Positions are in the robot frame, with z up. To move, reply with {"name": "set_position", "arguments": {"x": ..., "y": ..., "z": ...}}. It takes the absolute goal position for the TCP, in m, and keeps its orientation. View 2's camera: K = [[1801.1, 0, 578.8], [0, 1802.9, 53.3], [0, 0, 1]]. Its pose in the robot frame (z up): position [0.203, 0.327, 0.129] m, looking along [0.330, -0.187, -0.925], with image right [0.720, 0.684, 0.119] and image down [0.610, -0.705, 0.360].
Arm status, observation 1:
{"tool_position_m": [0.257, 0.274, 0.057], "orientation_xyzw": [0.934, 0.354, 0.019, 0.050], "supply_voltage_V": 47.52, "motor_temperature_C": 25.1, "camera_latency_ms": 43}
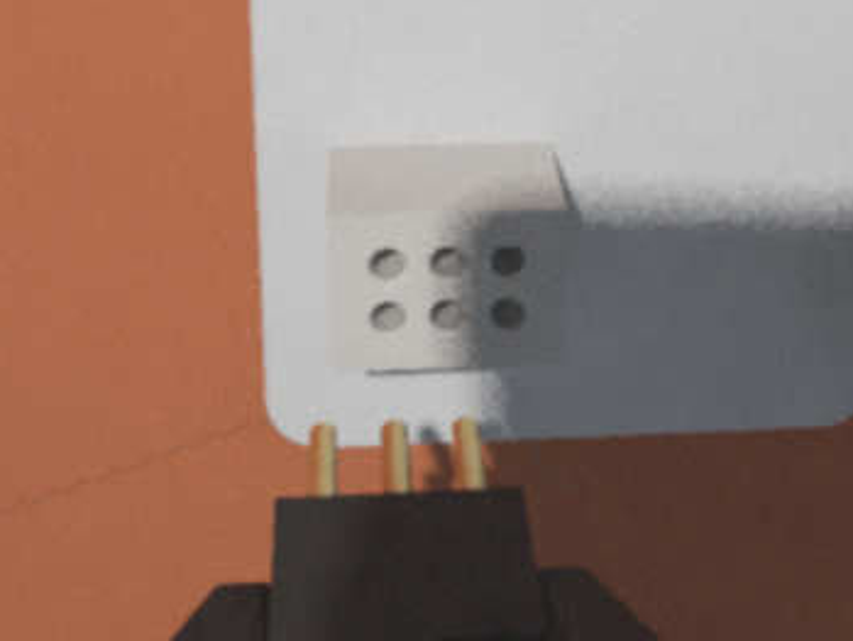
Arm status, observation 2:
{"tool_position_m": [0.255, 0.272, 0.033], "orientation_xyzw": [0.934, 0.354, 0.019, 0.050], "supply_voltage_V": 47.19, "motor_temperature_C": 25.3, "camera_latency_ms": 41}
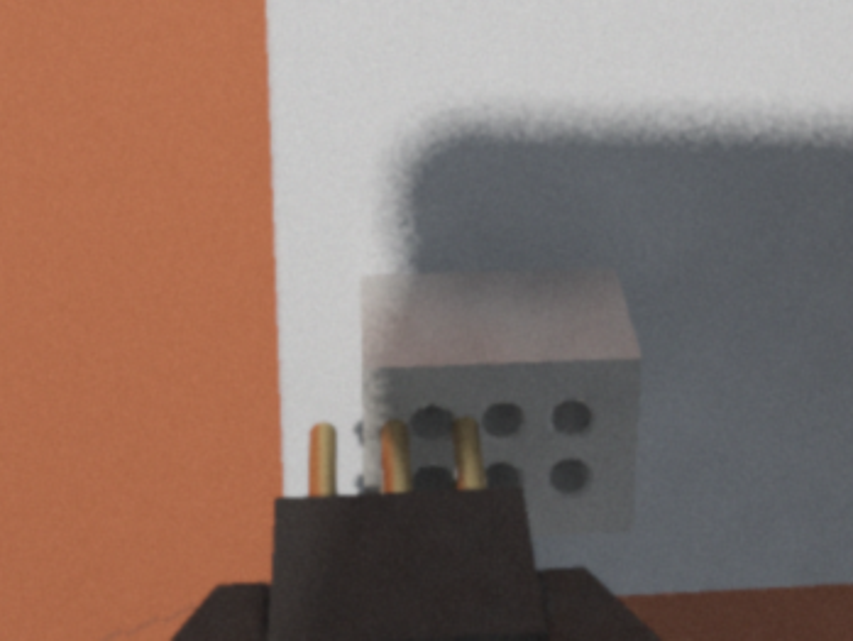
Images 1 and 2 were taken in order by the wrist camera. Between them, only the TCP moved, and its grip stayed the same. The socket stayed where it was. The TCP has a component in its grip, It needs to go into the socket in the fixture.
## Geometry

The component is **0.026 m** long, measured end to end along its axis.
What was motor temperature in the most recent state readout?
25.3 C

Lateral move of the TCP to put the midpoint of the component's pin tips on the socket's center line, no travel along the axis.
{"name": "set_position", "arguments": {"x": 0.261, "y": 0.277, "z": 0.033}}

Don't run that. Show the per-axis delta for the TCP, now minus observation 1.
[-0.002, -0.002, -0.024]
